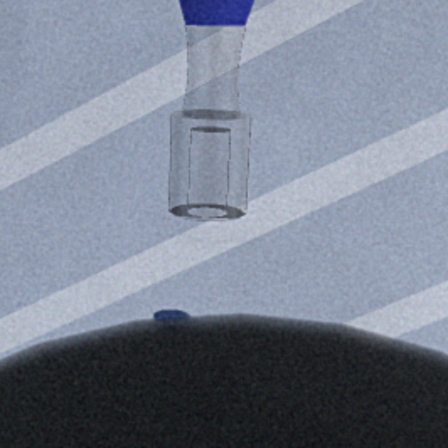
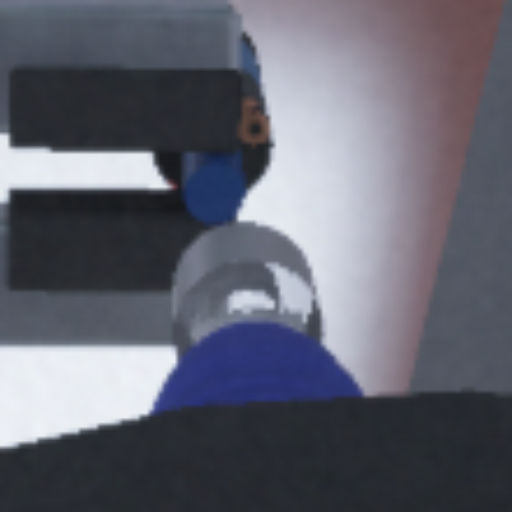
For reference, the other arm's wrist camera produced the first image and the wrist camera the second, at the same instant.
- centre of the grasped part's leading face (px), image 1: (207, 212)
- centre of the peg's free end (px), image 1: (171, 315)
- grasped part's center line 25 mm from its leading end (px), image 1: (214, 40)
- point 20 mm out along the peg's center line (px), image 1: (176, 186)
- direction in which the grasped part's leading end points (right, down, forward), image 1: [-0.02, 0.96, 0.27]
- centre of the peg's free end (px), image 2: (215, 194)
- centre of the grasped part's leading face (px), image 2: (243, 289)
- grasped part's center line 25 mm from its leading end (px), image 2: (252, 371)
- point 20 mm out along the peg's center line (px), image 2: (217, 243)
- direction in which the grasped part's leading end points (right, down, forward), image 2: [-0.01, -0.21, 0.98]
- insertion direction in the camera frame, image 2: [-0.01, -0.22, 0.98]
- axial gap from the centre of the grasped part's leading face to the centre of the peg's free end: 15.7 mm
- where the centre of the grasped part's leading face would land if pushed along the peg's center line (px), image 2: (239, 247)
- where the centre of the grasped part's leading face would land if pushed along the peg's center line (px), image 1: (202, 310)
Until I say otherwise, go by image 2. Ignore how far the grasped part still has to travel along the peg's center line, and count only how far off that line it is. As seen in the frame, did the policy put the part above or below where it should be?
Below
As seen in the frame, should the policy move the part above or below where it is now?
Above
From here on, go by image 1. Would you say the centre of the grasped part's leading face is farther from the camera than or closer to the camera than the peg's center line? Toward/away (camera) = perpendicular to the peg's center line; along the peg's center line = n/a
farther
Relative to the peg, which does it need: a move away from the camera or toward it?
toward
